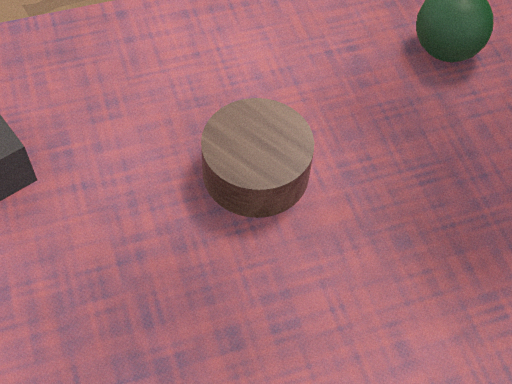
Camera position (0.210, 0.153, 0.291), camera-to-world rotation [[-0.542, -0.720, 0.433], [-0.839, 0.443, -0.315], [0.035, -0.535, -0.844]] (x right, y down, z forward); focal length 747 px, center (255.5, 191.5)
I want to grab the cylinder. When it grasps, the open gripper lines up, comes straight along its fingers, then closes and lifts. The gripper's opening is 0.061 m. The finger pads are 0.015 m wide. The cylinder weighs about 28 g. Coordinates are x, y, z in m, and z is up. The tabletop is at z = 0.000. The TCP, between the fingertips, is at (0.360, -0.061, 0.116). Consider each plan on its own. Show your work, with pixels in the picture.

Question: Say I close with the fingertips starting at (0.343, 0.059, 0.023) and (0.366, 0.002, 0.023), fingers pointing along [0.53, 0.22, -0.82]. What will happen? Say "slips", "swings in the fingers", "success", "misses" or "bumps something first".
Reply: Open fingertips: (249, 204) and (326, 112)
Their height above the table: 0.023 m
Way in: clear.
The fingers overlap it by 0.005 m from their tips.
They meet a corner or a slope.
That's too steep for friction to hold.
Answer: slips

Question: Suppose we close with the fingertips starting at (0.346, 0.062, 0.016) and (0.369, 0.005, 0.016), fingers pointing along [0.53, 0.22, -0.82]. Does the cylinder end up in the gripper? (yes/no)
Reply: Open fingertips: (239, 212) and (316, 121)
Their height above the table: 0.016 m
Way in: clear.
The fingers overlap it by 0.014 m from their tips.
Width at the pads: 0.047 m
Once gripped, the pads press on it about 15° from head-on.
Weight: about 28 g
Center of mass: (256, 157)
The pads can hold that.
Answer: yes

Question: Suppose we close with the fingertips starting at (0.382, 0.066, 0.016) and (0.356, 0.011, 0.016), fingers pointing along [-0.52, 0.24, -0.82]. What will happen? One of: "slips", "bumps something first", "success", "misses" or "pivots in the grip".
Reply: Open fingertips: (189, 158) and (323, 147)
Their height above the table: 0.016 m
Way in: clear.
The fingers overlap it by 0.015 m from their tips.
Width at the pads: 0.049 m
Once gripped, the pads press on it head-on.
Weight: about 28 g
Center of mass: (256, 157)
The pads can hold that.
Answer: success
